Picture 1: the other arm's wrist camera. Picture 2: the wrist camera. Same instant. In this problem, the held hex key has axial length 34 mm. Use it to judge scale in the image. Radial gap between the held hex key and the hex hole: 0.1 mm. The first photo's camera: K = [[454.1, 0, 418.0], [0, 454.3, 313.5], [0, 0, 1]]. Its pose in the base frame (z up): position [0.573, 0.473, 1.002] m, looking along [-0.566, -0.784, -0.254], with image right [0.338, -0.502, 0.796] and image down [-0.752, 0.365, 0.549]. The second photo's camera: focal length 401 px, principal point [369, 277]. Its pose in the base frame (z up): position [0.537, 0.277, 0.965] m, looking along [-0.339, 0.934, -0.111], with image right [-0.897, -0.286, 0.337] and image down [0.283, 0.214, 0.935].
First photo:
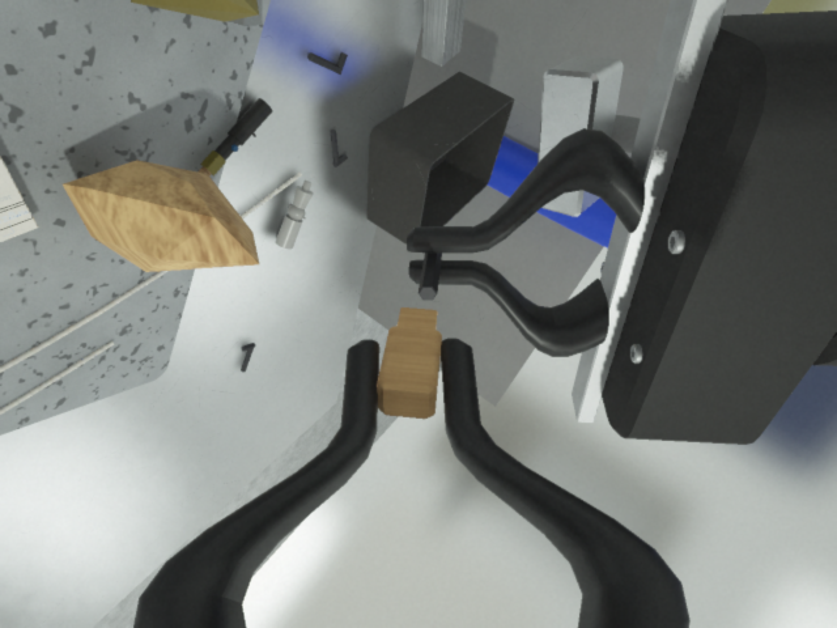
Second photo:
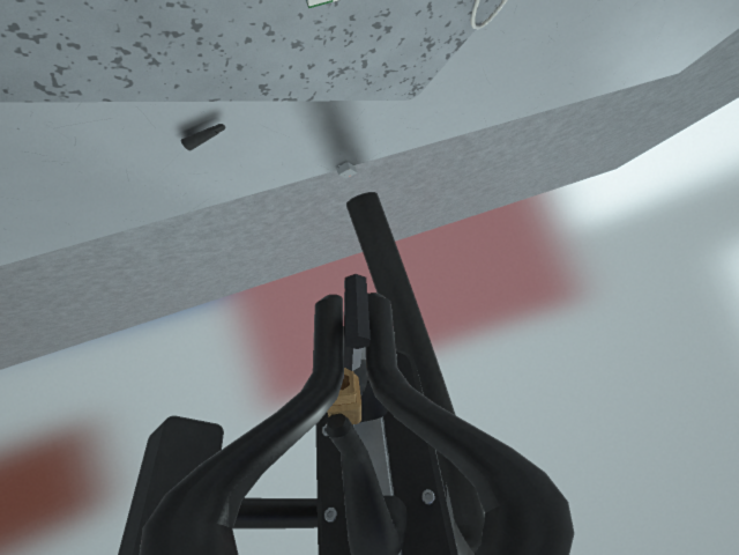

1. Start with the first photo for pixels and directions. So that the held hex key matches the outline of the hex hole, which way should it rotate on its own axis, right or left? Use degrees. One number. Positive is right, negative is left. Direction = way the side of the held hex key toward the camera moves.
5
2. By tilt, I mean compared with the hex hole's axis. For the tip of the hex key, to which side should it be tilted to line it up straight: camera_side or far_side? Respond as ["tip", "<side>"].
["tip", "far_side"]
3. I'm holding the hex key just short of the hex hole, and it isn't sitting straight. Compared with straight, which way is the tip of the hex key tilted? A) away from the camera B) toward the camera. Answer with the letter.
B
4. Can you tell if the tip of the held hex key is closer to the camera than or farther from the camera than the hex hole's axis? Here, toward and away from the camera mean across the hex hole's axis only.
Farther
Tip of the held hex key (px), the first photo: [427, 294]
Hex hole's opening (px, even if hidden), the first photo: [418, 320]
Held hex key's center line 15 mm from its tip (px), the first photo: [432, 263]
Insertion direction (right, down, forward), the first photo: [-0.10, 0.65, -0.76]
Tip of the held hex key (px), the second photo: [351, 362]
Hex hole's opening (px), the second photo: [341, 381]
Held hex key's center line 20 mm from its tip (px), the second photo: [353, 323]
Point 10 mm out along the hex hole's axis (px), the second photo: [340, 366]
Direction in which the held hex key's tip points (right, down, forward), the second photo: [-0.06, 0.60, 0.80]
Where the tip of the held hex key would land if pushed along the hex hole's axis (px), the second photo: [352, 383]
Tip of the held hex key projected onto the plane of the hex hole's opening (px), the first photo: [422, 330]
